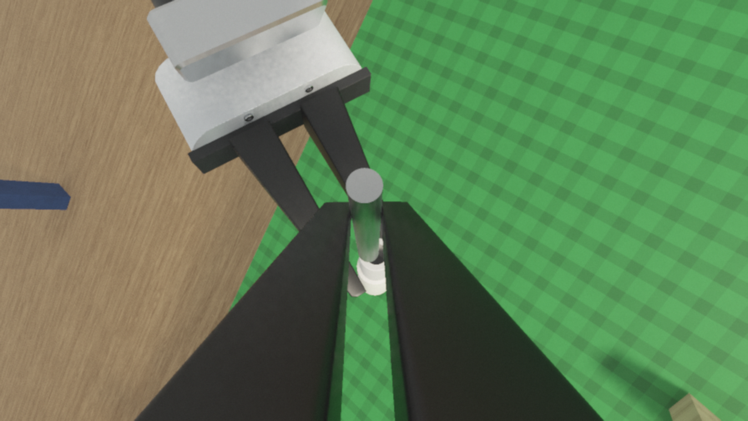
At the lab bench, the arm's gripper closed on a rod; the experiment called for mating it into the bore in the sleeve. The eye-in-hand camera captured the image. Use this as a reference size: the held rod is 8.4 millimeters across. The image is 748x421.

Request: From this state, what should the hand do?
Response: Swing the rod's tail end 4 degrees toward the top of the picture, pivoting on its tip. Move the rod 3 mm to the right. Then slide it straight in.
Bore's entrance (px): (376,254)
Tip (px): (368,252)
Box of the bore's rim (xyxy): [365, 243, 387, 264]
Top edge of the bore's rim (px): (376,243)
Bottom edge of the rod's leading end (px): (368,262)
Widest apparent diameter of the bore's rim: 22 px
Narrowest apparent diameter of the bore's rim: 21 px
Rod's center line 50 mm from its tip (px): (366,220)
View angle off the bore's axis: 14 degrees
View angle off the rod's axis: 11 degrees
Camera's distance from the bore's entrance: 17.7 cm
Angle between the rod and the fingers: 40 degrees
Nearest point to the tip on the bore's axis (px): (376,251)
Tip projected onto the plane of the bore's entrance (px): (368,254)
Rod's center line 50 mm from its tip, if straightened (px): (367,210)
